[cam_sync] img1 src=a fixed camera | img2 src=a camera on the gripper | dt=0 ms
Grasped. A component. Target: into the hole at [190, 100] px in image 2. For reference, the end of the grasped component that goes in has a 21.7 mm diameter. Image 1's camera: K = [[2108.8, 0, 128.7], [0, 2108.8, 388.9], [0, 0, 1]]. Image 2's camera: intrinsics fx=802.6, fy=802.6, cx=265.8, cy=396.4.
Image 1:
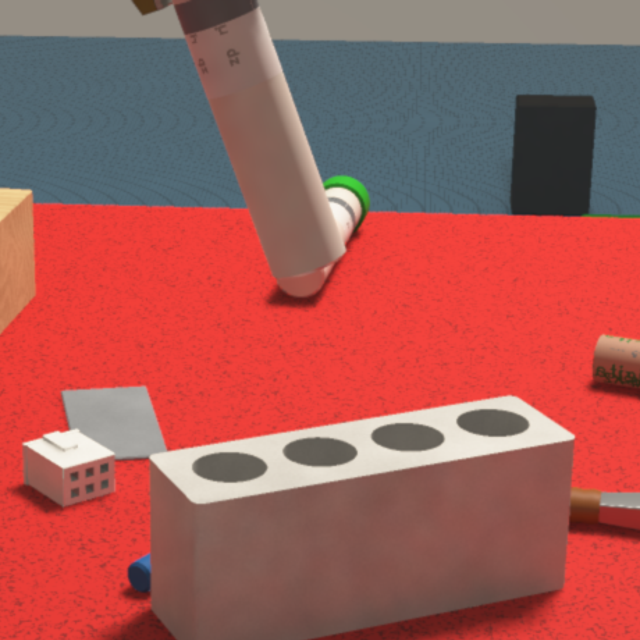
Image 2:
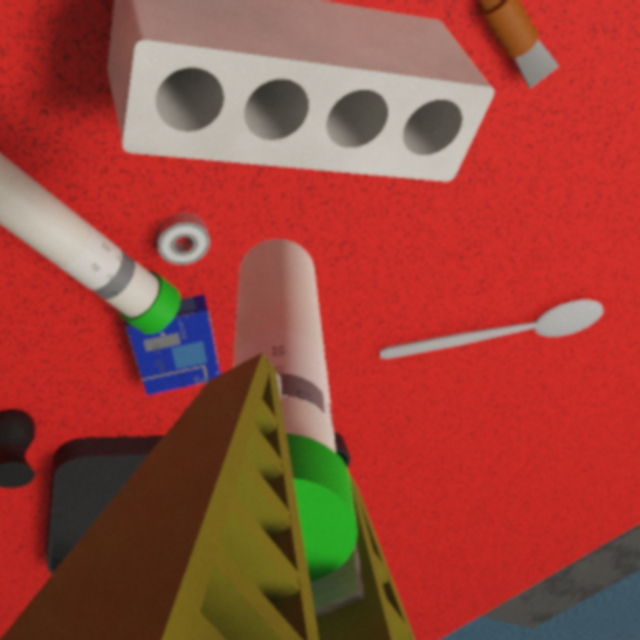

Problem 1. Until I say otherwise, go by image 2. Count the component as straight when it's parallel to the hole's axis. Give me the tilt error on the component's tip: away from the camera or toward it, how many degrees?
Away from the camera, 19.5°
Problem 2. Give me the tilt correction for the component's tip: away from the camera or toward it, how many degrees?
Toward the camera, 19.5°
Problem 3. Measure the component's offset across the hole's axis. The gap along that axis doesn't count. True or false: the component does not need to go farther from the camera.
True
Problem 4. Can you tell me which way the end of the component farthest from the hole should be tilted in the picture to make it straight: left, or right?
Right
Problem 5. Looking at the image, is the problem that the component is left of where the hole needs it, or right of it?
It's right of it.
